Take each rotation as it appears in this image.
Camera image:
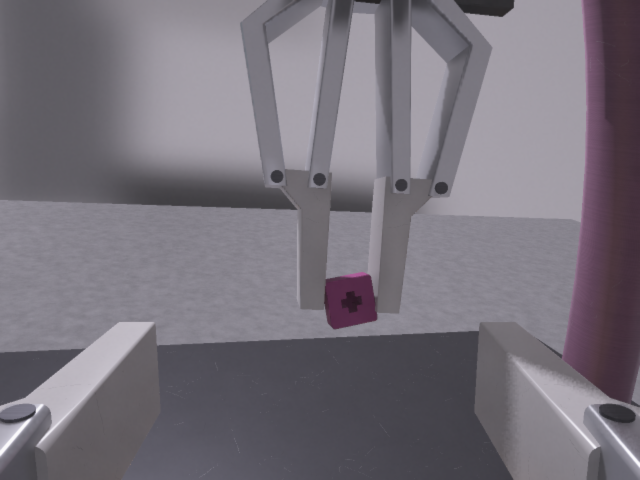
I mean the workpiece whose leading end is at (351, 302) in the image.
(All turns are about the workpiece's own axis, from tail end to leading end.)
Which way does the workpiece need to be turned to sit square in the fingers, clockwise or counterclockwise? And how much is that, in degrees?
clockwise, 13°
